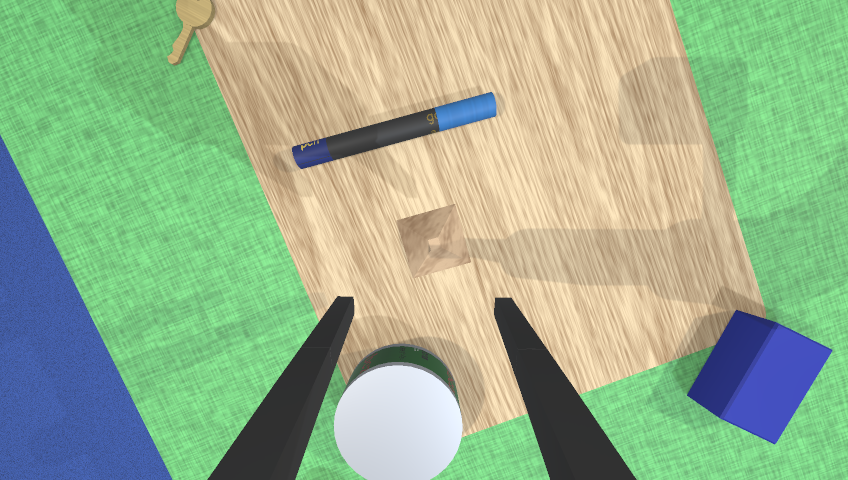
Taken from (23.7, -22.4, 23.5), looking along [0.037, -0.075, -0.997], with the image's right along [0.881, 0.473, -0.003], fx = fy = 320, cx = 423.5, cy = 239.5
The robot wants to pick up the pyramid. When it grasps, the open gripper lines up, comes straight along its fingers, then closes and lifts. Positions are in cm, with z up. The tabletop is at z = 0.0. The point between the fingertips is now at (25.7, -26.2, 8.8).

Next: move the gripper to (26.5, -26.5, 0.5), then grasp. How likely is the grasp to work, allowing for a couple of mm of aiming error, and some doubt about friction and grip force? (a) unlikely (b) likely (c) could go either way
a

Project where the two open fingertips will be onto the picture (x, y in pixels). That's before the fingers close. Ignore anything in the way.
(387, 281) and (478, 281)
